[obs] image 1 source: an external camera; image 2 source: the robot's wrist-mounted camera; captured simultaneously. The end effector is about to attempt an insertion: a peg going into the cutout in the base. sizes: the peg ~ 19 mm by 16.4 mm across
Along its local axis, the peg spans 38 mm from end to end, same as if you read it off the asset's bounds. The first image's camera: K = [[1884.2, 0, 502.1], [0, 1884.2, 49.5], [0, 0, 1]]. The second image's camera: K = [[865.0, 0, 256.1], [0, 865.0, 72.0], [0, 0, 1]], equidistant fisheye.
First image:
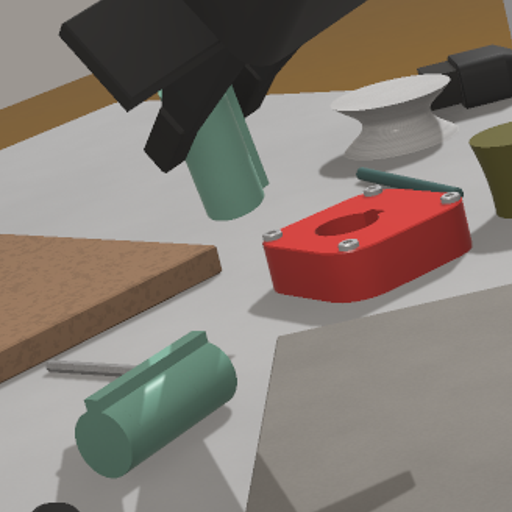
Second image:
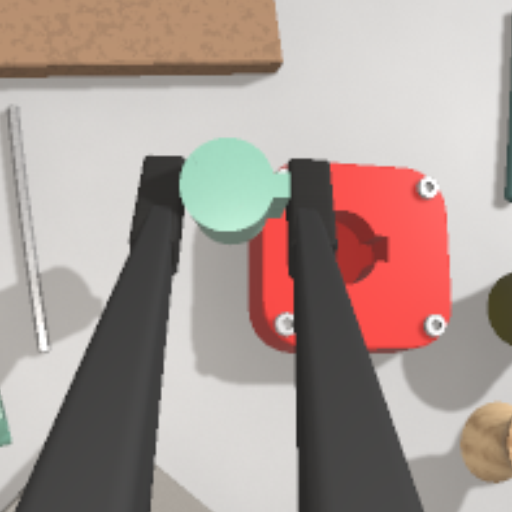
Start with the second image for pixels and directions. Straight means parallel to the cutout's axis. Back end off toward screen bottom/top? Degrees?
Toward screen bottom, 9°
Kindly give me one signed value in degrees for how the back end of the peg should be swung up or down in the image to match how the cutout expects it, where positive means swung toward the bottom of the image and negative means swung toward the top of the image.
-9°
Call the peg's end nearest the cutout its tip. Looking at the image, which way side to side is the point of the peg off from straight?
Right
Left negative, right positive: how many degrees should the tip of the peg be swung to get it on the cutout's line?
-13°
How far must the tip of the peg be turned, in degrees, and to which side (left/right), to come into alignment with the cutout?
13 degrees, left
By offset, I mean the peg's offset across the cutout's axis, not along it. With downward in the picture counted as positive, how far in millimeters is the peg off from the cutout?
-4 mm
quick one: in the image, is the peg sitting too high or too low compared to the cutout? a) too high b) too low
a
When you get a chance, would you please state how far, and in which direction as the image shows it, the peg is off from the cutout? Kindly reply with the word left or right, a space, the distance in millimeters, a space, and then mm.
left 31 mm
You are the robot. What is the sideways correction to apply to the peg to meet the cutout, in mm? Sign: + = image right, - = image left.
+31 mm
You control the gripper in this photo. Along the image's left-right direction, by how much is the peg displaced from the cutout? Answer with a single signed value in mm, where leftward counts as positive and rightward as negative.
+31 mm
